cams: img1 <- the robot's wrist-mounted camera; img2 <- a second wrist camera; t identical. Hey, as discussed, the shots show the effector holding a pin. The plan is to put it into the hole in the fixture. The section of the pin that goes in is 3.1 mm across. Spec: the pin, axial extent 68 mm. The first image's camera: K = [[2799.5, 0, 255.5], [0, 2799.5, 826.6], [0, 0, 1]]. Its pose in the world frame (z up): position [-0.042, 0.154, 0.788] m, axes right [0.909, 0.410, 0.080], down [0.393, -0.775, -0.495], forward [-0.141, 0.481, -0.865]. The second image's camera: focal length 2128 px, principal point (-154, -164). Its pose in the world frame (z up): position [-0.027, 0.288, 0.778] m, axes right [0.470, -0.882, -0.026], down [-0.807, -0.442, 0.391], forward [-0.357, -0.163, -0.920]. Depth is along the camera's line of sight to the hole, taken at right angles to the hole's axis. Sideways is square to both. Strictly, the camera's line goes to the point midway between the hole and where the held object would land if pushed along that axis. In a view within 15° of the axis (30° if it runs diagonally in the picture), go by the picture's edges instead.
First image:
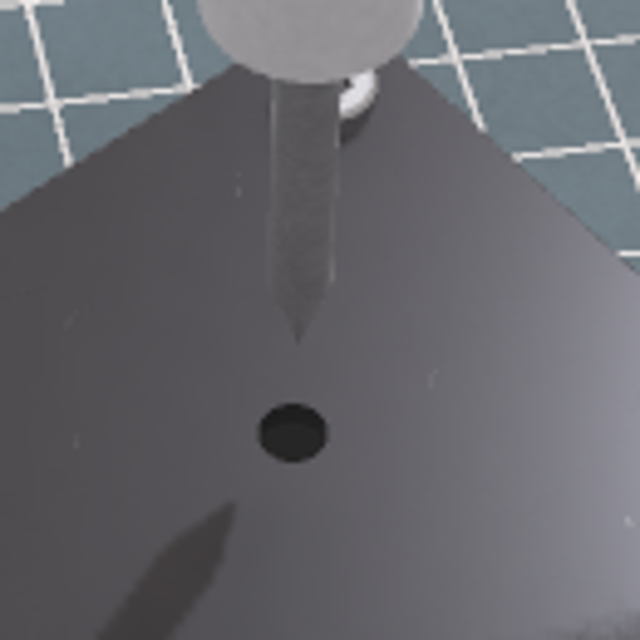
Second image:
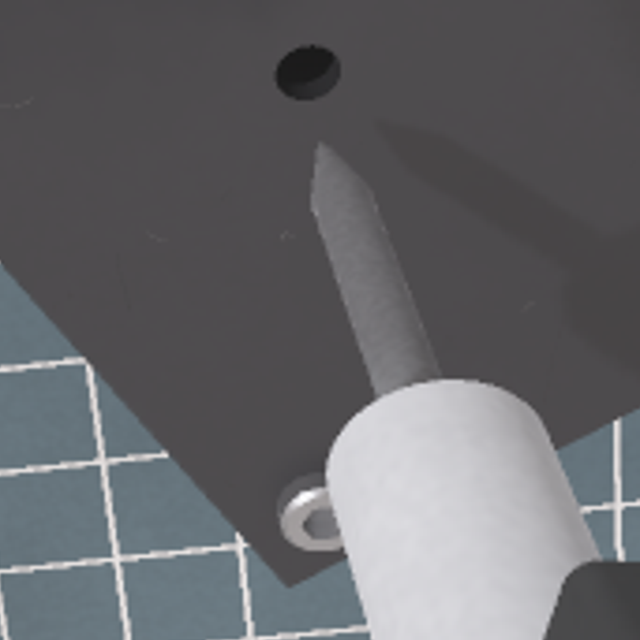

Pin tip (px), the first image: (297, 338)
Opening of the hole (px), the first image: (292, 433)
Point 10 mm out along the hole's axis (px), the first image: (298, 314)
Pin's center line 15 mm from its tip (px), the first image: (305, 133)
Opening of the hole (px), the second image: (308, 73)
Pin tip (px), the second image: (321, 145)
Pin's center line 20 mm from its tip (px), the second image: (417, 408)
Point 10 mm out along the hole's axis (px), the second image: (350, 179)
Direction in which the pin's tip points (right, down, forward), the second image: [-0.01, -0.46, 0.89]
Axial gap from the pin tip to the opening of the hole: 7.0 mm
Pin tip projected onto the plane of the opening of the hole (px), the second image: (293, 72)
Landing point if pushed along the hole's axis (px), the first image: (293, 420)
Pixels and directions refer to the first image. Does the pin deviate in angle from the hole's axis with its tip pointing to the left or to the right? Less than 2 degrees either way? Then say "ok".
ok
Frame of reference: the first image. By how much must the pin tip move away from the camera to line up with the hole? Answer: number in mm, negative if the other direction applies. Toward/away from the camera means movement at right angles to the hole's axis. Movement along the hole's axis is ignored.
-0.8
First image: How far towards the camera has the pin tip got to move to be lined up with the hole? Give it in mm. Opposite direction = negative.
0.8
